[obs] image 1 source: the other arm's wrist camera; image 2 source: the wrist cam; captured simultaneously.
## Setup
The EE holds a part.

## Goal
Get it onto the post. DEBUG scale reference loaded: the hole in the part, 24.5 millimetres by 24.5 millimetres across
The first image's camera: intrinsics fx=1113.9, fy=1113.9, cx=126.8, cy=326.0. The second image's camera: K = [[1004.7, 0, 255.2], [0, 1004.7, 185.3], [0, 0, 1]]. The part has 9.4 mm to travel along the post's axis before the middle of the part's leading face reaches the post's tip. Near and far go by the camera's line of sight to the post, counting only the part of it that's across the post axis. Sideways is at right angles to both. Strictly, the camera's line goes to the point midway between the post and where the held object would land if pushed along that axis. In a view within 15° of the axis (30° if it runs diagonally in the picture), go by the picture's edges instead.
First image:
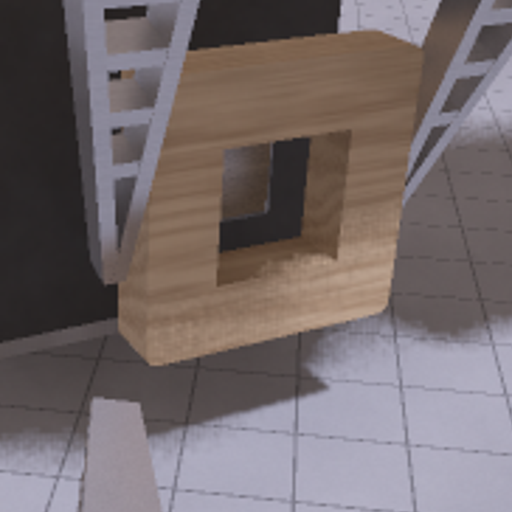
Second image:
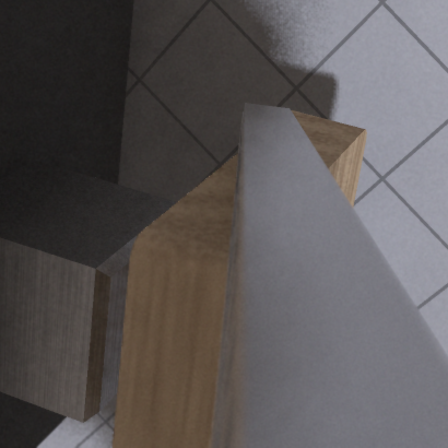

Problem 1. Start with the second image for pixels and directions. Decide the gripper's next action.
It's lined up and straight, so push it straight on.
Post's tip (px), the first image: [222, 168]
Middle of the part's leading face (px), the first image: [248, 185]
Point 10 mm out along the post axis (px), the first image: [250, 187]
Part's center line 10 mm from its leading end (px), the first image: [279, 205]
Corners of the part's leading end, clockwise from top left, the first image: [120, 58], [383, 27], [351, 285], [117, 338]
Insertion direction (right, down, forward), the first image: [-0.43, -0.45, 0.78]
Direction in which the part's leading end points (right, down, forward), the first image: [-0.43, -0.45, 0.78]
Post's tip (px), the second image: [141, 311]
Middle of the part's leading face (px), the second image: [203, 333]
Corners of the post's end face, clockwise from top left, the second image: [111, 277], [181, 217], [167, 339], [99, 411]
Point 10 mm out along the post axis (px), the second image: [208, 333]
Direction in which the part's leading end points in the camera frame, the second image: [-0.92, -0.26, 0.28]
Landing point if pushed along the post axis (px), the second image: [141, 312]
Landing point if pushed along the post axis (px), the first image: [222, 167]
